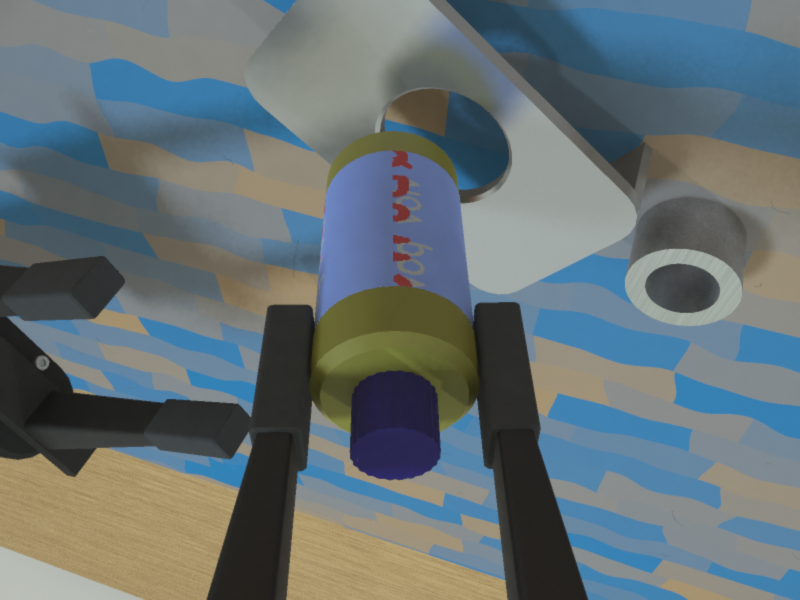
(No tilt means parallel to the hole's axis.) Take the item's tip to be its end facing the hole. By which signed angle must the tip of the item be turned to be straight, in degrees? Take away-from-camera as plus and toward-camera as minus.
-12°
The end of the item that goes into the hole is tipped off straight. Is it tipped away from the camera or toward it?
away
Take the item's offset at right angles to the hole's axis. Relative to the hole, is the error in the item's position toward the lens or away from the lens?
Away from the lens
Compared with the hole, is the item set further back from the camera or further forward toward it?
Further back
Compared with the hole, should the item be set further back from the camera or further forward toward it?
Further forward
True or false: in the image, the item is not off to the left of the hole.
False
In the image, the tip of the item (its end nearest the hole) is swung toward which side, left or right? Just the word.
left
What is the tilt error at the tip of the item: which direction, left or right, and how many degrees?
Left, 16°
